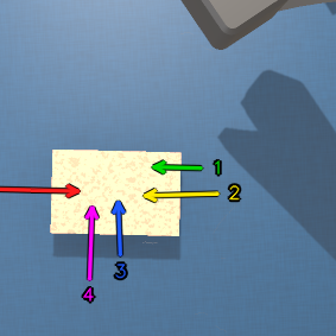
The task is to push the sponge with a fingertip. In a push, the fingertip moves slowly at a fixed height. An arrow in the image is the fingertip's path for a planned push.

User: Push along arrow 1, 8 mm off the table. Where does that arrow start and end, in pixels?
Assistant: From (200, 168) to (154, 167)

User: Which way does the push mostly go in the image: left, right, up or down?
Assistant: left

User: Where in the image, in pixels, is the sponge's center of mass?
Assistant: (116, 191)

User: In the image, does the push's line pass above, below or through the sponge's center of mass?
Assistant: Above it

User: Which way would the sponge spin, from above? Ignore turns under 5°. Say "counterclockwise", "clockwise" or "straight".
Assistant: counterclockwise
